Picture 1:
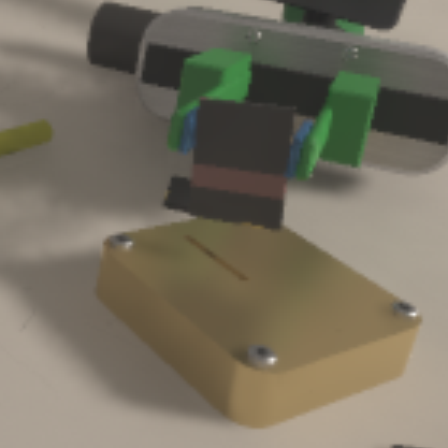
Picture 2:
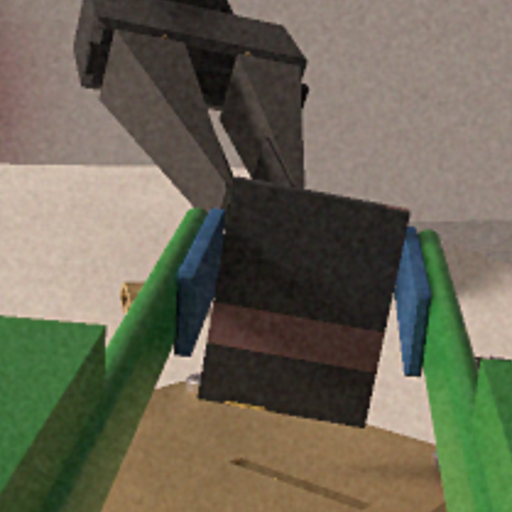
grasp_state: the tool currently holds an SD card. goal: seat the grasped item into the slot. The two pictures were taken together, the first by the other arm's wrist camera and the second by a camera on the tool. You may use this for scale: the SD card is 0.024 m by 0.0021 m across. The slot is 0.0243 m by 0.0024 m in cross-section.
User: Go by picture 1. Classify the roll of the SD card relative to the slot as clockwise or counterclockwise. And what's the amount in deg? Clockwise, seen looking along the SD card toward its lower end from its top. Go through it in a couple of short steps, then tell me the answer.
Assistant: Across its lower end, its midline runs from (189, 215) to (281, 230)
Matched to the slot, that would run from (203, 208) to (268, 237)
So it's rolled about 35° counterclockwise
=> counterclockwise, 35 degrees
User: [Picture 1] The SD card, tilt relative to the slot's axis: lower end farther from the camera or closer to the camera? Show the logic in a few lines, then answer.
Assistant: If it were straight, the SD card would be seen about 65° from end-on
It's seen about 71° from end-on
Its top leans 71 - 65 = 6° farther from the camera, so its lower end points closer to the camera
=> closer
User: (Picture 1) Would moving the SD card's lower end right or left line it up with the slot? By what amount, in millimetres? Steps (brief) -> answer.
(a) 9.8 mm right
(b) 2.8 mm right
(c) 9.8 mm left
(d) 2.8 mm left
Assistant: Lower end at (234, 222), slot at (214, 257)
Gap along the axis ≈ 10.9 mm
Pushed straight in, it lands at (225, 258)
Its miss has a component of 11.0 px right
Scale that way ≈ 3.86 px/mm
Offset = 11.0 / 3.86 = 2.8 mm
=> d
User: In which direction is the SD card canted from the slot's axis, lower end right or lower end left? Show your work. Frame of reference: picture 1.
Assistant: Lower end at (234, 222)
30 mm back along its center line: (245, 110)
If it were straight, that would be at (259, 115)
The difference has a component of 14.9 px left
At about 4.1 px/mm, that's 14.9 / 4.1 = 3.6 mm
Its top leans asin(3.6 / 30) = 7° that way, so its lower end points right
=> right
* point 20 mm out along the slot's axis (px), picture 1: (230, 189)
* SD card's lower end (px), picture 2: (281, 411)
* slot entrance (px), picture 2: (297, 482)
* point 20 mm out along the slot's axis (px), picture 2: (304, 347)
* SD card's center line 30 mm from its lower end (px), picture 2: (320, 208)
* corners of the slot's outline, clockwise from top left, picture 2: (228, 462), (239, 457), (372, 504), (362, 510)
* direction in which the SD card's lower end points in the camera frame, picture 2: [-0.19, 0.96, 0.21]
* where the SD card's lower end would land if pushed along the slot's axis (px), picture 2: (278, 484)
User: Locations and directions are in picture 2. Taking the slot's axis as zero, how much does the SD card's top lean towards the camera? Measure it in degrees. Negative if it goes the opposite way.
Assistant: 5
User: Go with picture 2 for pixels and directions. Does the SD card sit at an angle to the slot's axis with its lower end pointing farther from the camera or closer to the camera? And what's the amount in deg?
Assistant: farther, 5 degrees
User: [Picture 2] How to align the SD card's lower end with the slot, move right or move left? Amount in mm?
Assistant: right, 2.8 mm
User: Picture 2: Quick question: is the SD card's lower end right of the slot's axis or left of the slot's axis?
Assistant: left
